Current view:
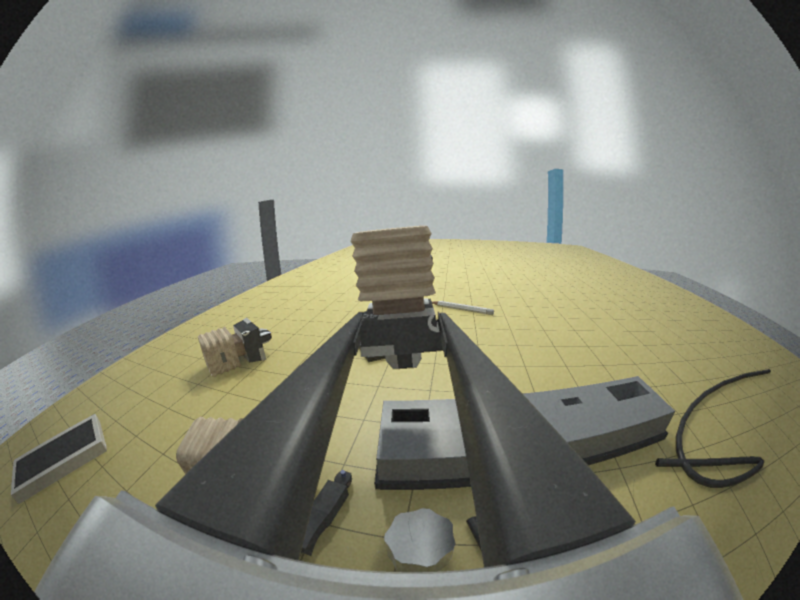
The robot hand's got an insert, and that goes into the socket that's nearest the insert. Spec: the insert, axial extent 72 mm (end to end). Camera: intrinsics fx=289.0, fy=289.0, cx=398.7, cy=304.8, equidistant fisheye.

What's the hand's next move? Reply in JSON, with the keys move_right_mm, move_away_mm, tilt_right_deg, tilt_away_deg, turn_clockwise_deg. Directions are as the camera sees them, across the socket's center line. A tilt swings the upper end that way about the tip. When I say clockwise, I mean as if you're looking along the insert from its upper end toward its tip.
{"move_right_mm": 2.4, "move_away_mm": -11.7, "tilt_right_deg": 4, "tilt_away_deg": -3, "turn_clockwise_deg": 0}

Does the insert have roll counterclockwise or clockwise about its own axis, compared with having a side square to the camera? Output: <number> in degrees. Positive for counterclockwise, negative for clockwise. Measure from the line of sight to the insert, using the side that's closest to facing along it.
-3

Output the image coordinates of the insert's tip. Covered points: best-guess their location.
(404, 366)

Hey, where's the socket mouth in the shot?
(410, 415)

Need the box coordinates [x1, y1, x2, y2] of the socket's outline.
[392, 409, 428, 421]

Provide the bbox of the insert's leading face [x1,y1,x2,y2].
[393, 362, 416, 369]

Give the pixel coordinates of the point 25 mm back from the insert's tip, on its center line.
(400, 322)

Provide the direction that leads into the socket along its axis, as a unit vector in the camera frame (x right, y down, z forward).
[0.03, 0.94, 0.33]

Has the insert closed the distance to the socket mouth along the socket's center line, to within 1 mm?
no

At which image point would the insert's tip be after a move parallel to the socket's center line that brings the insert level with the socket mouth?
(405, 402)
